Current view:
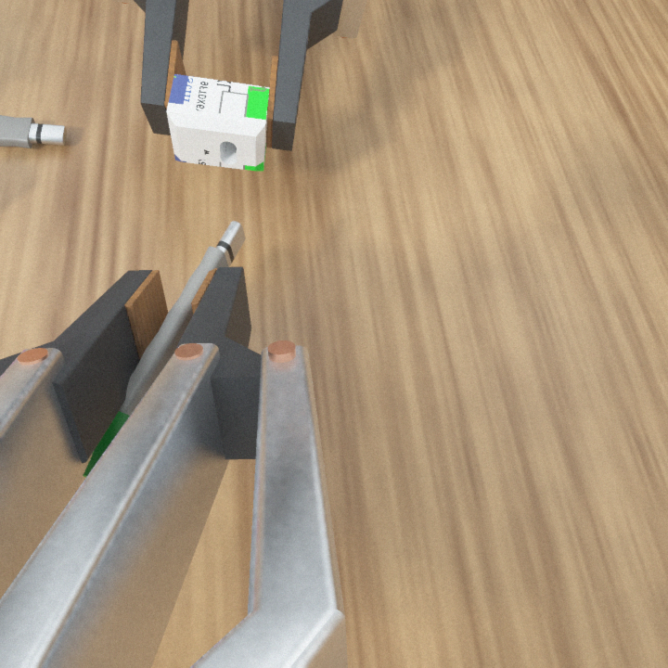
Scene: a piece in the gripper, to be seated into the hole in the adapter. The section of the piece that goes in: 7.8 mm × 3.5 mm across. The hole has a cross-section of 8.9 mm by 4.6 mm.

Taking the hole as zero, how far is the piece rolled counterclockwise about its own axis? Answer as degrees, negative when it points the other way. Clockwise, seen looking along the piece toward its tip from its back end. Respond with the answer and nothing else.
9

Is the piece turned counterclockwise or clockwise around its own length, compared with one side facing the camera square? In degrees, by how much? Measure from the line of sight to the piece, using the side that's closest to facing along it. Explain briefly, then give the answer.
Across its tip, its midline runs from [232, 228] to [244, 232]
Square to the camera, that would run from [232, 227] to [244, 234]
So it's rolled about 26° counterclockwise
Answer: 26° counterclockwise

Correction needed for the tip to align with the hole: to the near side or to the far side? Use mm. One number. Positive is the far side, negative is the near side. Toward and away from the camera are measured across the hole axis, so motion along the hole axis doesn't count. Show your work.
Tip at [238, 230], hole at [228, 153]
Gap along the axis ≈ 26.1 mm
Pushed straight in, it lands at [247, 152]
Its miss has a component of 4.4 px to the near side
Scale that way ≈ 2.49 px/mm
Offset = 4.4 / 2.49 = 1.8 mm
Answer: 1.8

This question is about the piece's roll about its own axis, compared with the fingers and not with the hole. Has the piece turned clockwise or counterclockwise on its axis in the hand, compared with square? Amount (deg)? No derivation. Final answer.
3° clockwise

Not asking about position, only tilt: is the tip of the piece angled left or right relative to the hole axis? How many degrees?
20° right

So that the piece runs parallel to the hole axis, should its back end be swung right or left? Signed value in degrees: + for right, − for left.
20

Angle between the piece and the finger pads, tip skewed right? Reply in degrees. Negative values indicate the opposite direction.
22
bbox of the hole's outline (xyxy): [219, 141, 236, 164]
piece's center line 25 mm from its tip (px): [192, 308]
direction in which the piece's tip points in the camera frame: [0.36, -0.83, 0.43]
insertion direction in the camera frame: [0.03, -0.91, 0.40]
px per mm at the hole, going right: 3.7
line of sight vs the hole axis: 49°
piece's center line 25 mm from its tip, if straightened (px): [227, 317]
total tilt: 20°
